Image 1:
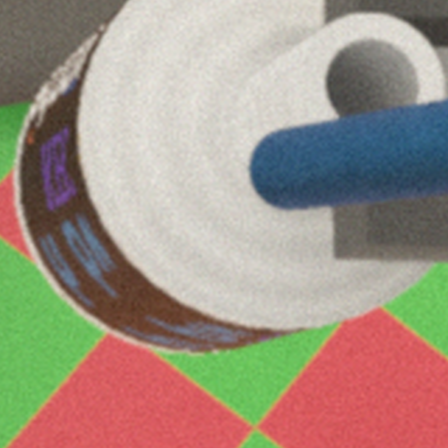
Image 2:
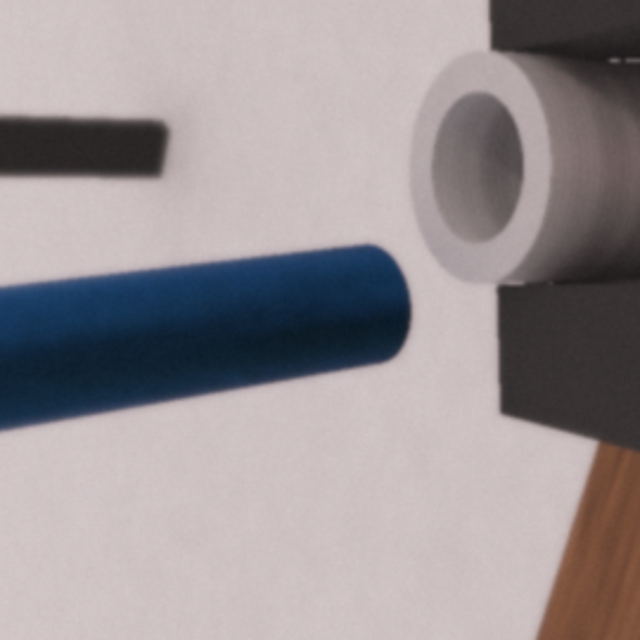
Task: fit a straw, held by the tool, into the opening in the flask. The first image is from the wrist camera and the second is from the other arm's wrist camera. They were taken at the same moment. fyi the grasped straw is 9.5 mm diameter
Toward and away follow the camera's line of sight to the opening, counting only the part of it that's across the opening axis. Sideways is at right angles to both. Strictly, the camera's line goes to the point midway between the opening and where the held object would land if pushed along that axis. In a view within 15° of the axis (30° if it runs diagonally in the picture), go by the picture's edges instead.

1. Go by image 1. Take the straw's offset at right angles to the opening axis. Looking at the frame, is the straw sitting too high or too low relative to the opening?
Too low

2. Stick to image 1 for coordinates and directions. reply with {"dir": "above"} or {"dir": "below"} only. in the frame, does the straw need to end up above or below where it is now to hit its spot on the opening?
{"dir": "above"}

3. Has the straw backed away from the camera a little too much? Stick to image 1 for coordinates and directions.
No

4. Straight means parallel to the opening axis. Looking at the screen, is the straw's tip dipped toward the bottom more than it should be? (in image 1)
No

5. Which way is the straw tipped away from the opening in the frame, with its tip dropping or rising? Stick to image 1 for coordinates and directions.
rising

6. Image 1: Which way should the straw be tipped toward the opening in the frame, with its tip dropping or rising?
dropping

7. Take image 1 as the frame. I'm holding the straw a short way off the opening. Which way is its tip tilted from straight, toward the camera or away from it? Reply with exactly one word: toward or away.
toward

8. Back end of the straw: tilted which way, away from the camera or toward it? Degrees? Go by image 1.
Away from the camera, 3°

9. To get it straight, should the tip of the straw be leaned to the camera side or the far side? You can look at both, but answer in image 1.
Lean it 3° to the far side.
